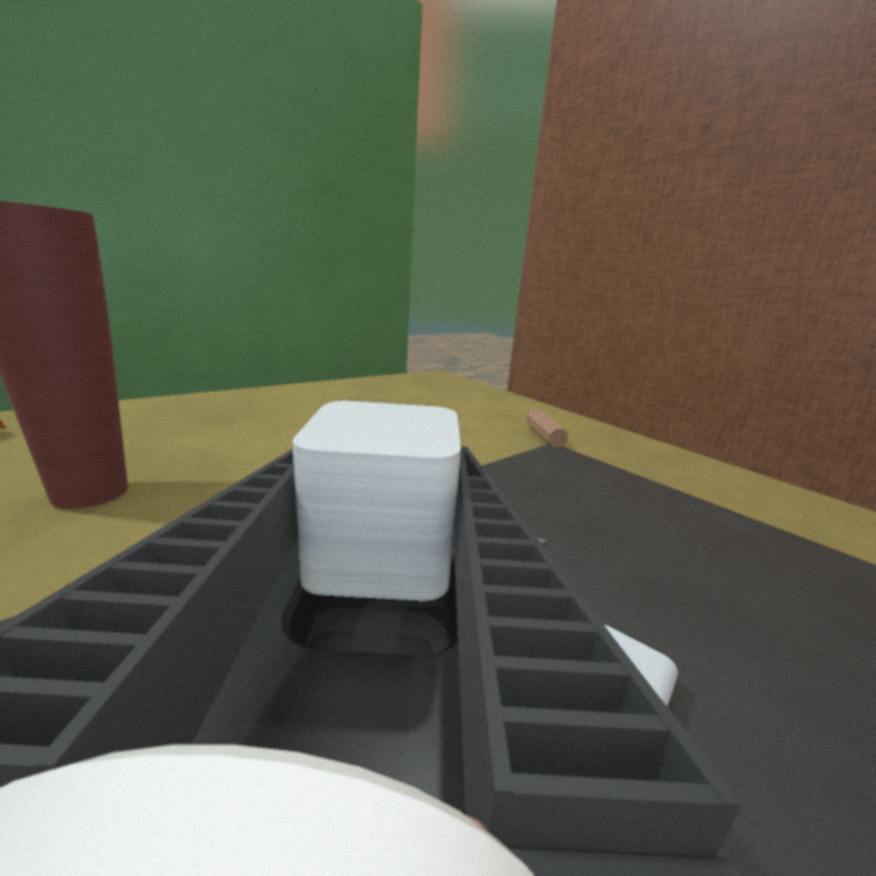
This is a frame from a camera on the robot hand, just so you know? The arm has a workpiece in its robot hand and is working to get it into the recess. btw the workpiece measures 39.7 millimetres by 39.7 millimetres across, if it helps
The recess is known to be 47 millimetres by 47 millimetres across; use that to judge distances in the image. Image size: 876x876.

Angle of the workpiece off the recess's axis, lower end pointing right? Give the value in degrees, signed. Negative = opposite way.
0
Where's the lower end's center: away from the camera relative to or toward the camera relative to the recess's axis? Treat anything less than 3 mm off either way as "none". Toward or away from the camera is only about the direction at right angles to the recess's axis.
none
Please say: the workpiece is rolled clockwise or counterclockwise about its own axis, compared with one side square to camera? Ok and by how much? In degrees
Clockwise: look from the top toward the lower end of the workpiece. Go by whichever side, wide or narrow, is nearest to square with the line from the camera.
Clockwise, 7 degrees
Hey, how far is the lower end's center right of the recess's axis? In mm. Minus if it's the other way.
0.0
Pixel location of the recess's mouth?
(380, 585)
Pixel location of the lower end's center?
(381, 551)
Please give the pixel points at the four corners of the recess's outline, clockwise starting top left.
(323, 537), (454, 546), (459, 652), (277, 641)
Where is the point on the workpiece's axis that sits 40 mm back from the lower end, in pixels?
(384, 425)
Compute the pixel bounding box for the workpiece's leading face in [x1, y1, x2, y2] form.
[293, 513, 448, 602]
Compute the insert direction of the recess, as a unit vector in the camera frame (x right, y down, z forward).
[-0.07, 0.93, 0.35]
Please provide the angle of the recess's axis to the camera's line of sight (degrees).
50 degrees
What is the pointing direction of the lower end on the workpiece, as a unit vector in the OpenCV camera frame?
[-0.06, 0.93, 0.35]
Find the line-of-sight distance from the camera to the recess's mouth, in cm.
14.3 cm
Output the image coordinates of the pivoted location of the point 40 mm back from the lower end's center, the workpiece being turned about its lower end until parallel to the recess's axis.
(385, 425)
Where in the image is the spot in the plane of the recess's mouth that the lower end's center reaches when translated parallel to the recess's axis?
(380, 585)
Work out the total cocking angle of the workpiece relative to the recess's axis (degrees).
0 degrees
